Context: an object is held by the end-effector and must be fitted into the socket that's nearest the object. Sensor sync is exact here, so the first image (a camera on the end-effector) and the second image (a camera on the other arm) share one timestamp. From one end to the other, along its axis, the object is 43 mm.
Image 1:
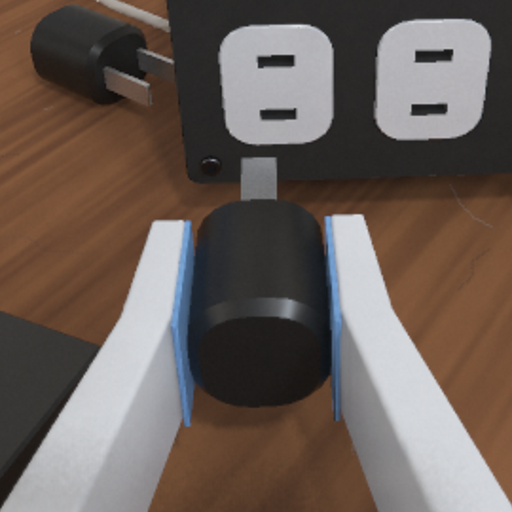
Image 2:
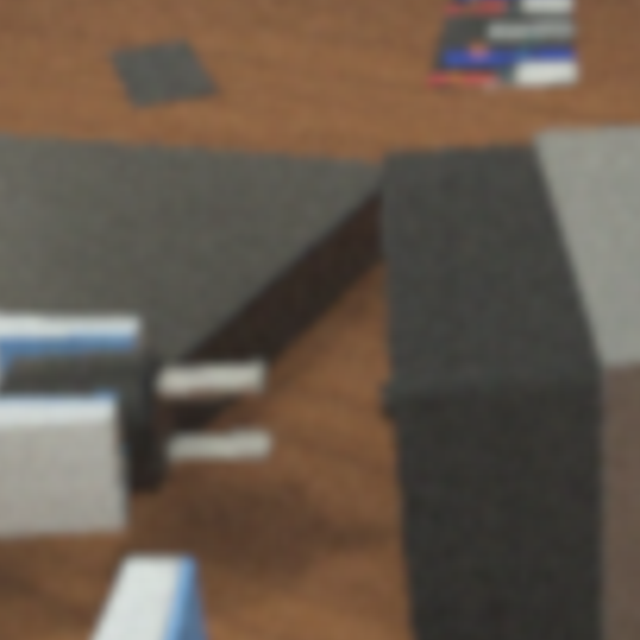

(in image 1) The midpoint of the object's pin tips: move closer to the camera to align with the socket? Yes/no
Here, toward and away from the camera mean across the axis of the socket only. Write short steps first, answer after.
Image 1: tip at (260, 187), socket at (277, 88)
Image 2: tip at (265, 413), socket at (395, 369)
Let g be the gap along the axis, d the offset away from image 1's camera, and s the offset to the right in image 1
s ≈ -3.4 mm
In image 1 it looks 18.5 mm out along the axis: 0.52 g + 0.85 d + 0.02 s = 18.5
In image 2 it looks 21.9 mm out along the axis: 1.0 g - 0.01 d + 0.01 s = 21.9
Solving: g = 22.0 mm, d = 8.4 mm
Answer: yes

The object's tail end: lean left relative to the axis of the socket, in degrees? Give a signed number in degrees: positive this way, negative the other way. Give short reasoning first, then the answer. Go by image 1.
Tip at (260, 187)
30 mm back along its center line: (260, 299)
If it were straight, that would be at (260, 302)
The difference has a component of 0.3 px right
At about 6.23 px/mm, that's 0.3 / 6.23 = 0.0 mm
Its tail end leans asin(0.0 / 30) = 0° that way
Answer: 0
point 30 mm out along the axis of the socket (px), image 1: (279, 178)
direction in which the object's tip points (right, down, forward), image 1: [-0.03, -0.58, 0.81]
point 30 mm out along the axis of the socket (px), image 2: (208, 383)
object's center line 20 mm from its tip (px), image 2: (145, 420)
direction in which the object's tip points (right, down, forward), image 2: [1.00, -0.06, 0.05]
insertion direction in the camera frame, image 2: [1.00, -0.07, 0.04]
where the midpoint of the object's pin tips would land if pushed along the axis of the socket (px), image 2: (398, 403)
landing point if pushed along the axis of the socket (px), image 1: (261, 122)

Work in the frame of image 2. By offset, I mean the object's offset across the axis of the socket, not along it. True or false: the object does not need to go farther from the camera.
True

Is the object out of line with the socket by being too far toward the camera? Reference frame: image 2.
No
